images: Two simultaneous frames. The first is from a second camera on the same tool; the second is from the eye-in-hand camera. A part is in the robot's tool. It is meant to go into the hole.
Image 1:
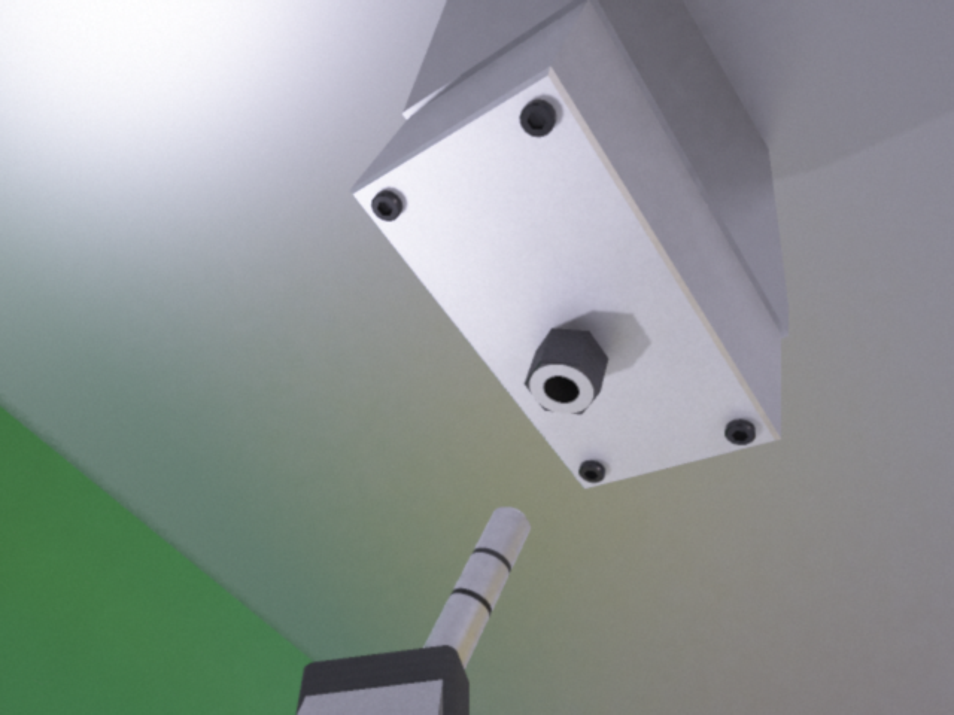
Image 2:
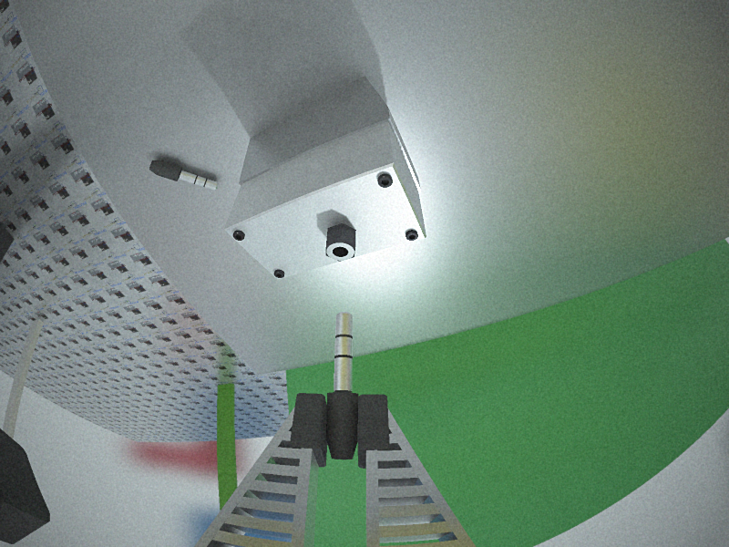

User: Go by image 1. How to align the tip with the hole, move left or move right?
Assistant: right
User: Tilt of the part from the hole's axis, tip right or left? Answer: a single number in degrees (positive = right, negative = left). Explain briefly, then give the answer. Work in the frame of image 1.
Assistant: Tip at [513, 516]
20 mm back along its center line: [461, 622]
If it were straight, that would be at [479, 626]
The difference has a component of 18.7 px left
At about 7.13 px/mm, that's 18.7 / 7.13 = 2.6 mm
Its tail end leans asin(2.6 / 20) = 7° that way, so its tip points right
So: 7
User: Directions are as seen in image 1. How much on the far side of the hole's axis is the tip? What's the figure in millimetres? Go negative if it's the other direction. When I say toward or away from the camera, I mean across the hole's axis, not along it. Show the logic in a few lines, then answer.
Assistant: Image 1: tip at [513, 516], hole at [561, 389]
Image 2: tip at [344, 313], hole at [340, 251]
Let g be the gap along the axis, d the offset away from image 1's camera, and s the offset to the right in image 1
s ≈ -1.4 mm
In image 1 it looks 21.5 mm out along the axis: 0.68 g + 0.73 d + 0.01 s = 21.5
In image 2 it looks 2.8 mm across the axis (right is positive): 0.96 d + 0.27 s = 2.8
Solving: g = 28.1 mm, d = 3.3 mm
So: 3.3
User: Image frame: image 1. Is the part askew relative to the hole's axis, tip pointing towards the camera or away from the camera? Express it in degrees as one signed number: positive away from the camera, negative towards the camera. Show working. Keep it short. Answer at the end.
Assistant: If it were straight, the part would be seen about 52° from end-on
It's seen about 56° from end-on
Its tail end leans 56 - 52 = 4° away from the camera, so its tip points towards the camera
So: -4
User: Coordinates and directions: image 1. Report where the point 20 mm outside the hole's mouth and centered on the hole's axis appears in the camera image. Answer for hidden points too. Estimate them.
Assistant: [537, 469]
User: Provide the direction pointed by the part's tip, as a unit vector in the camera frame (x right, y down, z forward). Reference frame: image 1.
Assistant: [0.41, -0.62, 0.67]
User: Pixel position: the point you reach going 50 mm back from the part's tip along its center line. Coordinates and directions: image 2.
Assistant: [342, 450]
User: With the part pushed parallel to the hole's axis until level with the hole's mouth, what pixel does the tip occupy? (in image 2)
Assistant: [346, 255]
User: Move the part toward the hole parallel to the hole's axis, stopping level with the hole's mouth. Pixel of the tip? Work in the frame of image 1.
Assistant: [550, 399]
